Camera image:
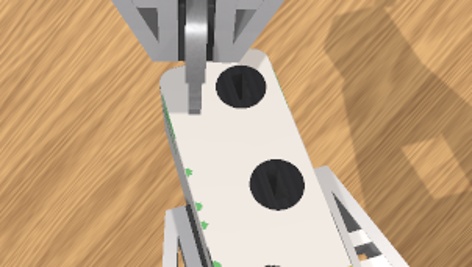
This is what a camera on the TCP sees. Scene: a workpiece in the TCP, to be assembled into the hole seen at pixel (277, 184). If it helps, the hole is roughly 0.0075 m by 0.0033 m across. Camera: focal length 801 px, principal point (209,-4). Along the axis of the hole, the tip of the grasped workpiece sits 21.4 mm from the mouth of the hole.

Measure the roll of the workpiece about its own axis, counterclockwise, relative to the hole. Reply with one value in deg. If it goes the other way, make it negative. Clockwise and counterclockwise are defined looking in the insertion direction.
-17
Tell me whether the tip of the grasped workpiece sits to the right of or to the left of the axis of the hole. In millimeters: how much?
19.2 mm left
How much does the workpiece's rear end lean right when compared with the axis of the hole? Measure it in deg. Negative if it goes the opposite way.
+2
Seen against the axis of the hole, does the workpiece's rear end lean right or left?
Right
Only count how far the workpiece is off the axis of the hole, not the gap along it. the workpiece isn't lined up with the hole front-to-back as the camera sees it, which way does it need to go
forward, toward the camera
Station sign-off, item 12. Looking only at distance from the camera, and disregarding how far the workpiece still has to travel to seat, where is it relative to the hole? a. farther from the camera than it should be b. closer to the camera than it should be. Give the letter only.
a
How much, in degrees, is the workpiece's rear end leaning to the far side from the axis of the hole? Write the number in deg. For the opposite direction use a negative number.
+1
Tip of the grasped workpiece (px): (194,110)
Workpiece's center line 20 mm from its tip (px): (195,60)
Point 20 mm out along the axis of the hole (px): (281,144)
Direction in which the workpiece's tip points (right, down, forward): [-0.02, 0.62, 0.78]
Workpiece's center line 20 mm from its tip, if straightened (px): (191,60)
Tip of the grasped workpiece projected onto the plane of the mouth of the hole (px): (197,154)
